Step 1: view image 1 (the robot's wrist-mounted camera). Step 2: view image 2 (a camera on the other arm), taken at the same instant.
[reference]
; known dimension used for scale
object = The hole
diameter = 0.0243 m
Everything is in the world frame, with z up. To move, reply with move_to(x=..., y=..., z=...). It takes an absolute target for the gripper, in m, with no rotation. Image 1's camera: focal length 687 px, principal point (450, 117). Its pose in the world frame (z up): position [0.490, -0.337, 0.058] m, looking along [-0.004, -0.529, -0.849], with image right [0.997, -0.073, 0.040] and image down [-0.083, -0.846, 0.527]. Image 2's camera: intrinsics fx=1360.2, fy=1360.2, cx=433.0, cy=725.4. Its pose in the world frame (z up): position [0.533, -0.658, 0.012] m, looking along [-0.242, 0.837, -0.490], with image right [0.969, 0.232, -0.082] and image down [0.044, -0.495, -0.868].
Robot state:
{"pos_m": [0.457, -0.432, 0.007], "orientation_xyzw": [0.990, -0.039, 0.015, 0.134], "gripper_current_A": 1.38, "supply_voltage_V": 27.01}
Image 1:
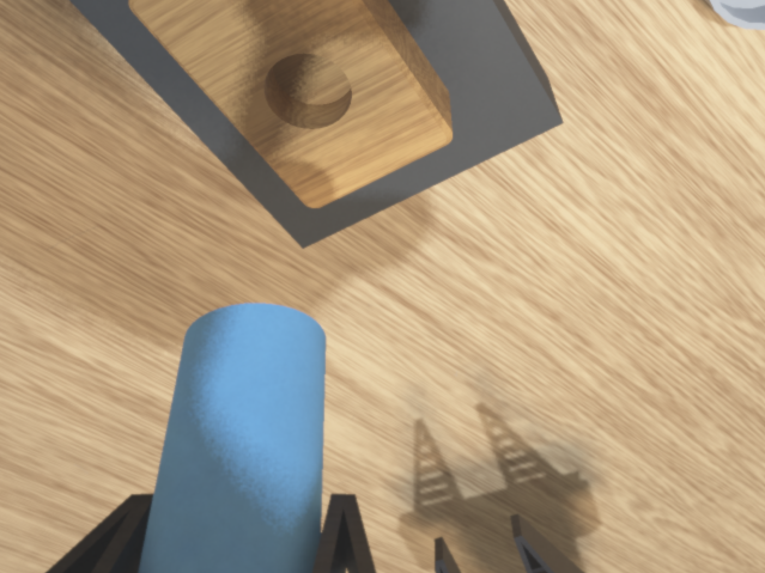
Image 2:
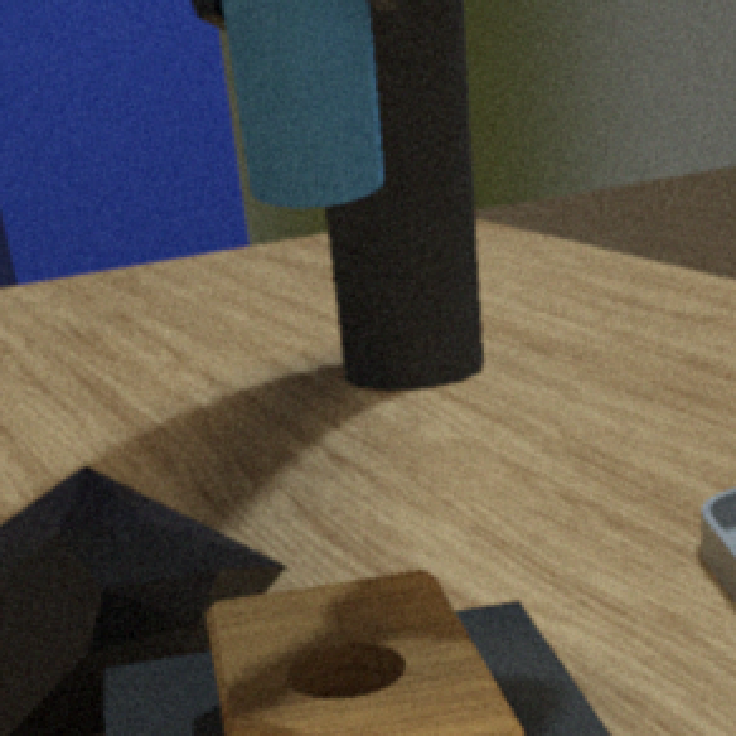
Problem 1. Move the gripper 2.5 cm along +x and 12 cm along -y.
move_to(x=0.482, y=-0.552, z=0.007)
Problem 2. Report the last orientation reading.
[0.990, -0.039, 0.015, 0.134]
